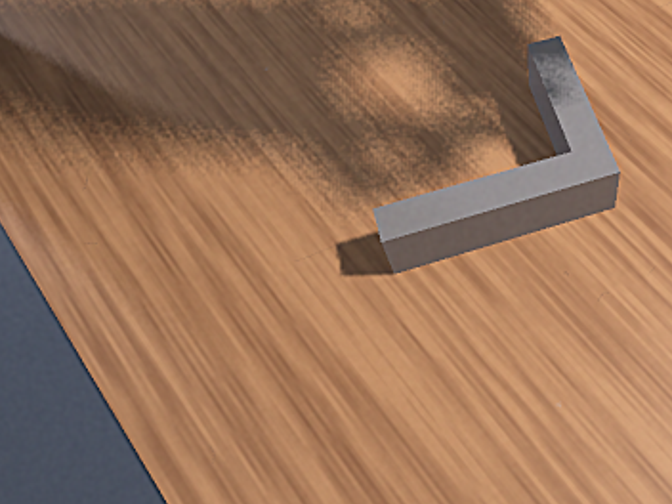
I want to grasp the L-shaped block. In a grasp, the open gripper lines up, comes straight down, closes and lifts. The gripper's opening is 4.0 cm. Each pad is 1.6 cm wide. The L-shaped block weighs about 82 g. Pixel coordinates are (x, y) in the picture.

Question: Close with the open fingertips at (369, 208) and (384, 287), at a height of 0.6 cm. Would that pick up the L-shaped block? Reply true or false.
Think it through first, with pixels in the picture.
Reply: Way in: clear.
The fingers overlap it by 2.7 cm from their tips.
Width at the pads: 1.5 cm
Once gripped, the pads press on it head-on.
Weight: about 82 g
Center of mass: (525, 170), 7.0 cm horizontally from the middle of where it's gripped
The pads can hold that.
Answer: true
